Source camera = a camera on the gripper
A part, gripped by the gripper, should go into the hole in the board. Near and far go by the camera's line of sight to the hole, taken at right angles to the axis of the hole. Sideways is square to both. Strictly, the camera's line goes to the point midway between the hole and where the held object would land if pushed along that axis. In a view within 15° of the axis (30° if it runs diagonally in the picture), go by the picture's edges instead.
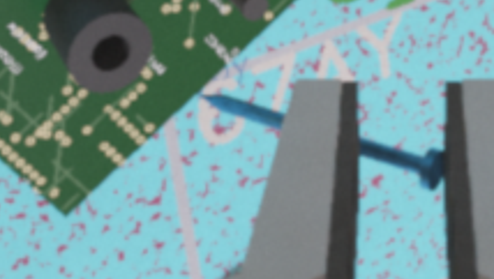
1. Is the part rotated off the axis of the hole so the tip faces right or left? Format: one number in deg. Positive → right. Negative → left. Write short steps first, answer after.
Tip at [201, 96]
20 mm back along its center line: [362, 146]
If it were straight, that would be at [279, 196]
The difference has a component of 99.2 px right
At about 10.66 px/mm, that's 99.2 / 10.66 = 9.3 mm
Its rear end leans asin(9.3 / 20) = 28° that way, so its tip points left
Final answer: -28

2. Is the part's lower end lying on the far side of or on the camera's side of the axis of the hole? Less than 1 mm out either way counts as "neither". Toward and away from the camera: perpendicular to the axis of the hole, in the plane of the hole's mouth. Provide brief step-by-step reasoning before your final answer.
Tip at [201, 96], hole at [111, 53]
Gap along the axis ≈ 8.7 mm
Pushed straight in, it lands at [173, 60]
Its miss has a component of 43.5 px away from the camera
Scale that way ≈ 7.53 px/mm
Offset = 43.5 / 7.53 = 5.8 mm
Final answer: Far side

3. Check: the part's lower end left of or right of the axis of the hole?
Right
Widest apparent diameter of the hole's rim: 42 px
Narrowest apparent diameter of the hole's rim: 33 px
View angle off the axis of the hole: 32°
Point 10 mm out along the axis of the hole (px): [140, 96]
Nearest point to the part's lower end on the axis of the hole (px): [136, 90]
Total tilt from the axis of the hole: 31°
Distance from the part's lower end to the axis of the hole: 7.6 mm
